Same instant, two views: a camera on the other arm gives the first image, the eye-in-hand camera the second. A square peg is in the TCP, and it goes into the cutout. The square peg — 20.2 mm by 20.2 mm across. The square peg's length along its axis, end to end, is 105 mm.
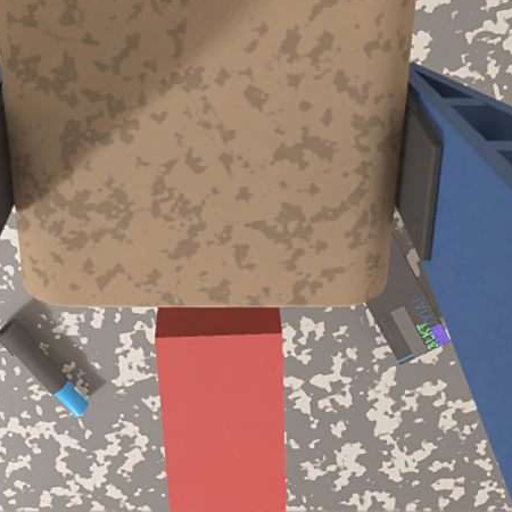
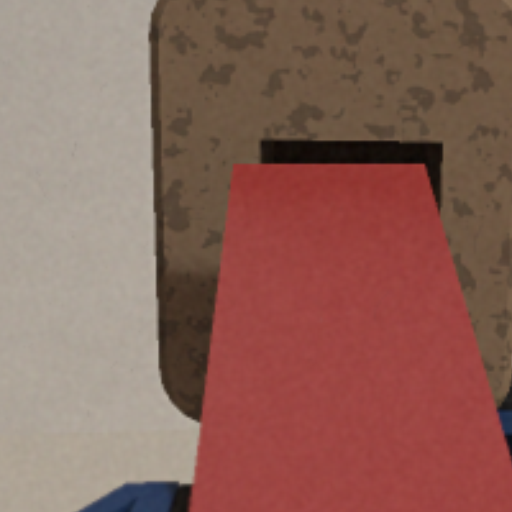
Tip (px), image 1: (218, 297)
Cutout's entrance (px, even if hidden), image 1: (219, 235)
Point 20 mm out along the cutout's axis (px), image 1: (218, 336)
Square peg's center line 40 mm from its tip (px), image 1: (227, 478)
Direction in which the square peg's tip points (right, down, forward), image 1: [-0.05, -0.93, -0.37]
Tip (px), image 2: (329, 256)
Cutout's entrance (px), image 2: (350, 231)
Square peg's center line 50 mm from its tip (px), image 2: (340, 416)
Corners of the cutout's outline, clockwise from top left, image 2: (259, 139), (442, 142), (437, 320), (261, 318)
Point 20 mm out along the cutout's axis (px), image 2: (350, 270)
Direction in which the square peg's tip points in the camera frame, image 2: [-0.05, -0.43, 0.90]
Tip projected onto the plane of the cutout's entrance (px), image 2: (330, 230)
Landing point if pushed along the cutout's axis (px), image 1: (218, 227)
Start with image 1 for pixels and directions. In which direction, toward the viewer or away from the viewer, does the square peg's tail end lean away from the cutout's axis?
Toward
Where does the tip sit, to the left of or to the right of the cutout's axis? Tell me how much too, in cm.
0.0 cm
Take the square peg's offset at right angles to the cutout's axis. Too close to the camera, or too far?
Too far.
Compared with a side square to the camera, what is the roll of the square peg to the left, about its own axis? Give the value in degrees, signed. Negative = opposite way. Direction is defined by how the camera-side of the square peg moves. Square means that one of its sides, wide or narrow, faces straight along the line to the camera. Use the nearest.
1.5
